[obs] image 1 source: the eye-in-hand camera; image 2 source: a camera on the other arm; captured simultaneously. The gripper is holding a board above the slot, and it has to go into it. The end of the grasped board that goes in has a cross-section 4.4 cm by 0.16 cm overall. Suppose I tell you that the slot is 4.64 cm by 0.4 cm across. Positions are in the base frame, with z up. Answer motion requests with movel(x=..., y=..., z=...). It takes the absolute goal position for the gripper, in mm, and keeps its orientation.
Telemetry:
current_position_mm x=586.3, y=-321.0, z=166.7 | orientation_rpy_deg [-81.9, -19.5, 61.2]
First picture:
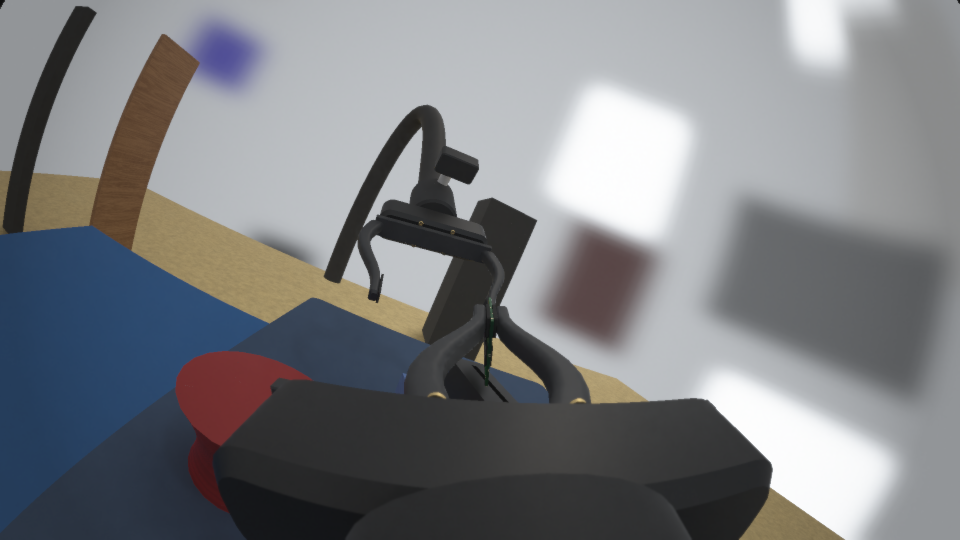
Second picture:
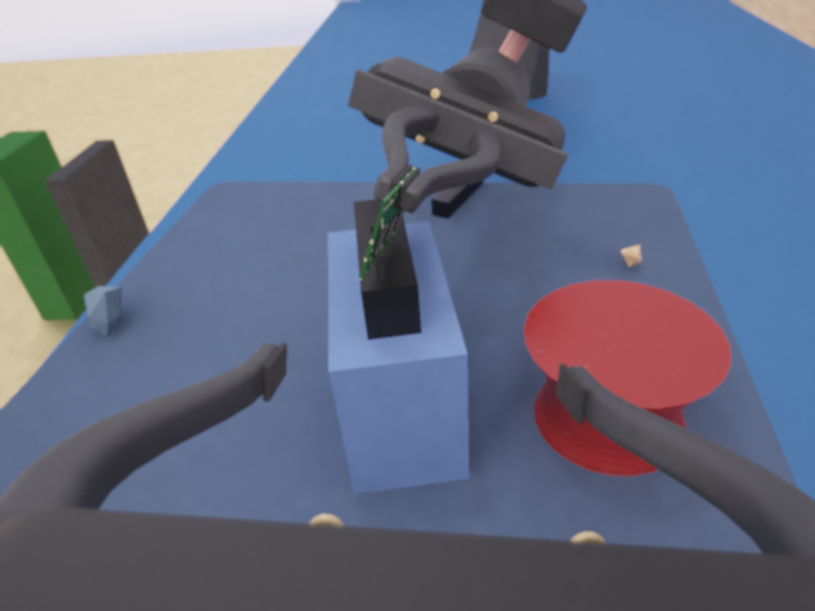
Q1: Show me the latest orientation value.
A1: [-81.9, -19.5, 61.2]
